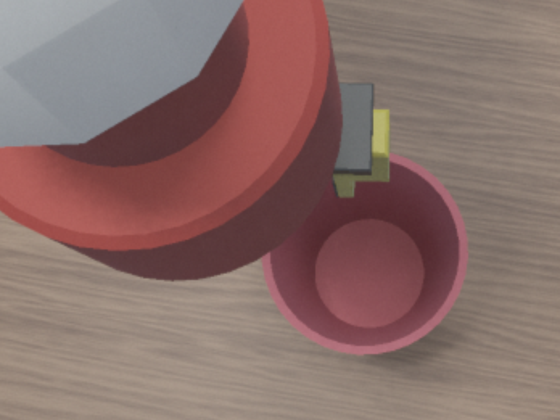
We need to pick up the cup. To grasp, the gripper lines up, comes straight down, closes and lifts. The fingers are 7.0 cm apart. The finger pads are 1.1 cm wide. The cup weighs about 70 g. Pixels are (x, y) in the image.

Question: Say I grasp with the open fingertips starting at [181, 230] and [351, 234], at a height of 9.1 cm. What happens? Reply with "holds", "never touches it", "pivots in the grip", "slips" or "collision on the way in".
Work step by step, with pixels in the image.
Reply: Way in: clear.
Between the pads: nothing. They close 0.5 cm short of it.
Answer: never touches it
